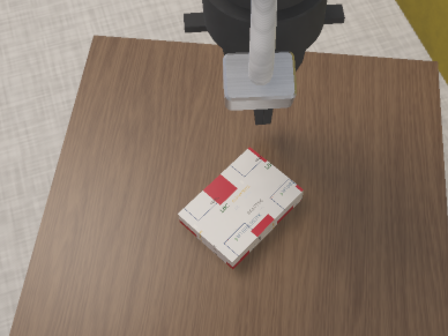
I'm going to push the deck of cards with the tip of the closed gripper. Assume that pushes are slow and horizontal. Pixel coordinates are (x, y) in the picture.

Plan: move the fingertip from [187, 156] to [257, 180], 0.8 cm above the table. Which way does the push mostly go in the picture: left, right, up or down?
right

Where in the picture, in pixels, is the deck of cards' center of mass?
[241, 206]

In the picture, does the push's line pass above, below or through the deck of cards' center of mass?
Above it

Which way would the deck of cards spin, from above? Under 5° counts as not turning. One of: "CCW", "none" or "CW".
CW
